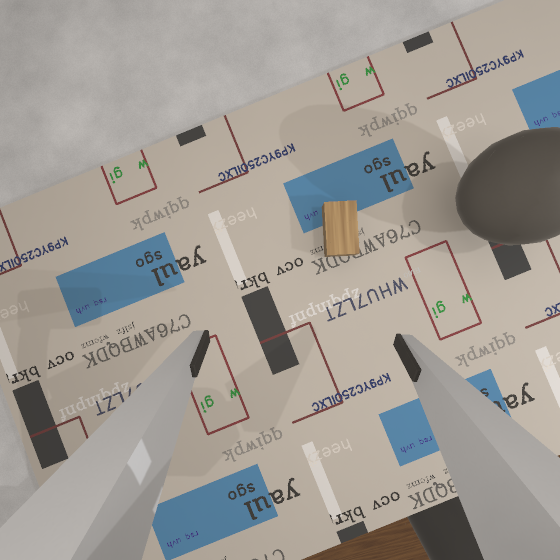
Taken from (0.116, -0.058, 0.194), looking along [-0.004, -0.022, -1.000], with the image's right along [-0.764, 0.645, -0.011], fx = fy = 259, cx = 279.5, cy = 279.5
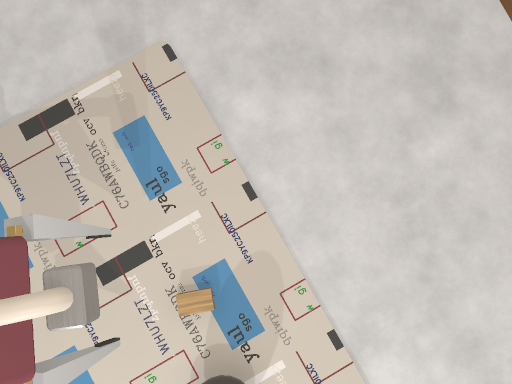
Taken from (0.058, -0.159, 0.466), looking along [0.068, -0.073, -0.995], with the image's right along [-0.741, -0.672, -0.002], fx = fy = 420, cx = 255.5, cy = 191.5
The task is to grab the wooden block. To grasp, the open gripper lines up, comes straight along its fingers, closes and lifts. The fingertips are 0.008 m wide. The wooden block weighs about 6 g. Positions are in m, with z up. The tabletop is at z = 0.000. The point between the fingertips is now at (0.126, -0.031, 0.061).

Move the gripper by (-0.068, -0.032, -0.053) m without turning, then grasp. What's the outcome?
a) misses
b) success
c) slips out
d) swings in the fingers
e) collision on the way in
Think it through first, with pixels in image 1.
Open fingertips: (274, 225) and (406, 227)
Their height above the table: 0.008 m
Way in: clear.
The fingers overlap it by 0.006 m from their tips.
Width at the pads: 0.022 m
Once gripped, the pads press on it head-on.
Weight: about 6 g
Center of mass: (340, 229)
The pads can hold that.
Answer: b
